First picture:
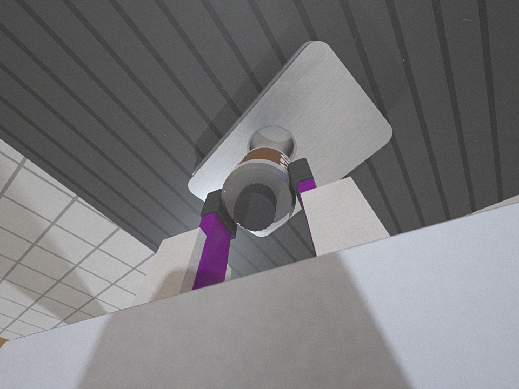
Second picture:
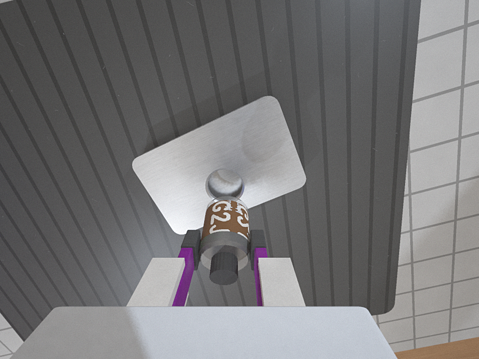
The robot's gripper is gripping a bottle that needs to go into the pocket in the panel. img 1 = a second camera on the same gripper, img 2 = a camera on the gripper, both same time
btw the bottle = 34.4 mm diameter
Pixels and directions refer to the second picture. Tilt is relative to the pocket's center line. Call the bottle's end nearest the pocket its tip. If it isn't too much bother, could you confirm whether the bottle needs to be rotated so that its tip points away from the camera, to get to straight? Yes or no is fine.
Yes
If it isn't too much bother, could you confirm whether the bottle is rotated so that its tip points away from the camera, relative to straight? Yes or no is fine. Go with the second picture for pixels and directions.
No
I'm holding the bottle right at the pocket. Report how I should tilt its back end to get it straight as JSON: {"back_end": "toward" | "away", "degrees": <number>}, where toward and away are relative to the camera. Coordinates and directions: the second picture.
{"back_end": "toward", "degrees": 14}
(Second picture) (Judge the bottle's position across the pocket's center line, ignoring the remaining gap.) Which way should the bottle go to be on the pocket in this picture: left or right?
left
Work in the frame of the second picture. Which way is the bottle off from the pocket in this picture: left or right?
right
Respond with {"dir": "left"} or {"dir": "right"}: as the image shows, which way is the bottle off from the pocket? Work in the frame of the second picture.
{"dir": "right"}
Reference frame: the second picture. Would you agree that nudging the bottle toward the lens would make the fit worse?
No
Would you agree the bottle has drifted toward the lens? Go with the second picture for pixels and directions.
No
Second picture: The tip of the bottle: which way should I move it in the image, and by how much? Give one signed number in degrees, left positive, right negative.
-3°
